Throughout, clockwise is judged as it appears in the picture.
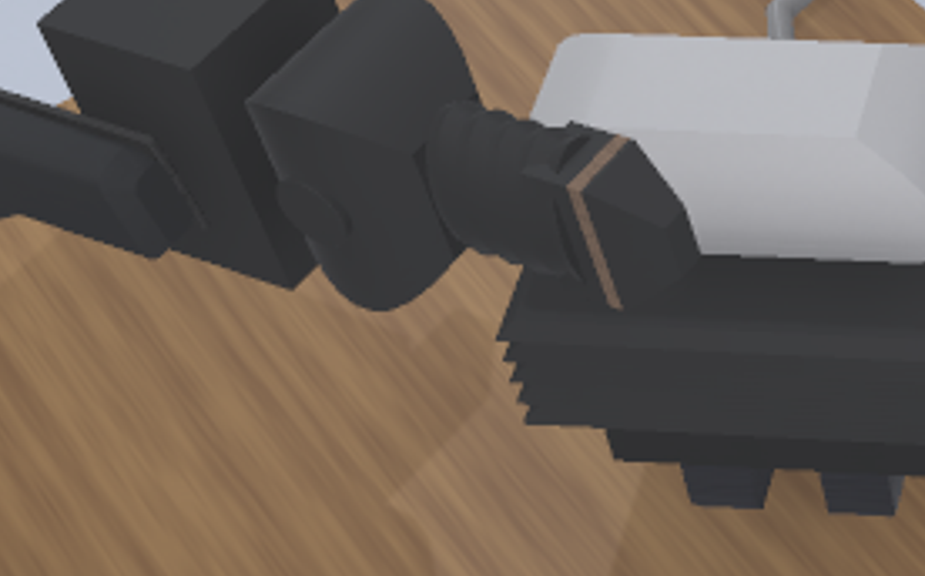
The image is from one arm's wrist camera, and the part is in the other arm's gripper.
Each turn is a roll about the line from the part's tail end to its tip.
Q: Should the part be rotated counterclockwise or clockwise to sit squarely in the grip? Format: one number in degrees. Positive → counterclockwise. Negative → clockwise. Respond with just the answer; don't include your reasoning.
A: 7
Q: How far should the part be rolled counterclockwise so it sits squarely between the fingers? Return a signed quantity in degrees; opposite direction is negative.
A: 7
